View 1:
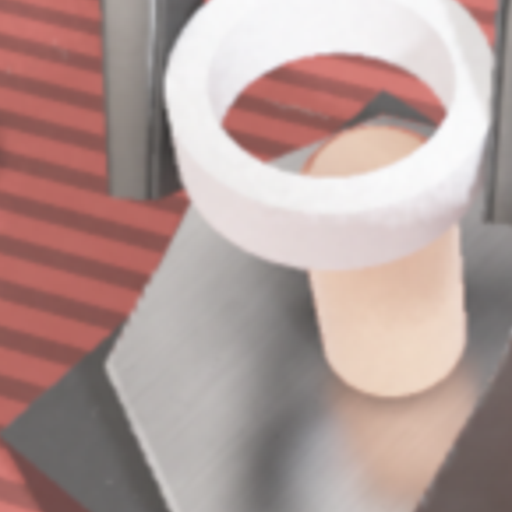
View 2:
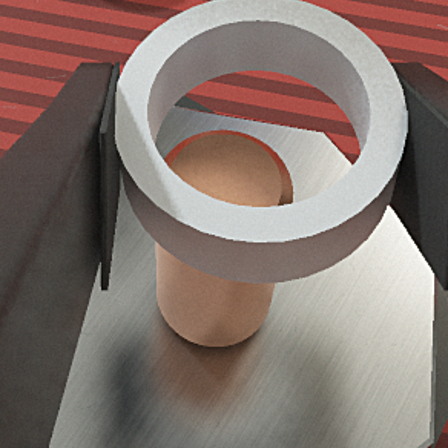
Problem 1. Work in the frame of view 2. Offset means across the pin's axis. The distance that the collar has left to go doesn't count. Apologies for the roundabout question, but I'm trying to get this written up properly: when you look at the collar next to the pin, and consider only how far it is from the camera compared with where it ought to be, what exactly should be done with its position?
Move it closer to the camera
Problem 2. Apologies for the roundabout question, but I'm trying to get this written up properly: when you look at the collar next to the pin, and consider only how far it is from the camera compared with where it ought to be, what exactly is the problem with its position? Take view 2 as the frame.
It's too far from the camera
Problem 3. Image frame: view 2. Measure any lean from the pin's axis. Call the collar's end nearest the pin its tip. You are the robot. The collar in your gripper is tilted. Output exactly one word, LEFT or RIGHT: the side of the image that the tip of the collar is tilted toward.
RIGHT
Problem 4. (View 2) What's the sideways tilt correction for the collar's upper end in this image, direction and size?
Right, 3.4°
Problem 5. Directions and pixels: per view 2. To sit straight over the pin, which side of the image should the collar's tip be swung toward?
Left
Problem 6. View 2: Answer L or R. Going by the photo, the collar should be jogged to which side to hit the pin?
L
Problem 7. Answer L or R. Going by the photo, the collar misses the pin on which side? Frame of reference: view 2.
R
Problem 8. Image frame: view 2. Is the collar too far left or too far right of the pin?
right
